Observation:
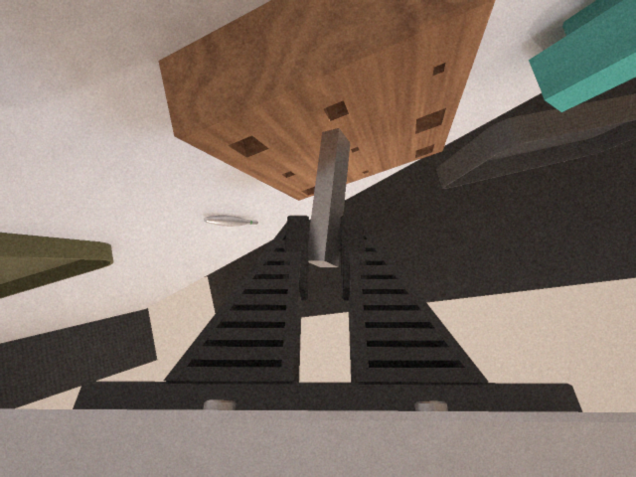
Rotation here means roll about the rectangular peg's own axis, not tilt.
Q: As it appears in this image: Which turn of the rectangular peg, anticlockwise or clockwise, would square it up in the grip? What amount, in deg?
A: clockwise, 29 degrees
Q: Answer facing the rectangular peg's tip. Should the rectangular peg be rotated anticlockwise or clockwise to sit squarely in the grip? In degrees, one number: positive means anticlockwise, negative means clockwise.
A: 29
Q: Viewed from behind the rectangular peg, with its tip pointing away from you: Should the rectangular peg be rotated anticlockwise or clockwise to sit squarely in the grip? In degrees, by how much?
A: clockwise, 29 degrees
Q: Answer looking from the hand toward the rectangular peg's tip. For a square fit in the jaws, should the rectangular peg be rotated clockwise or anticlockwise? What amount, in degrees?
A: clockwise, 29 degrees
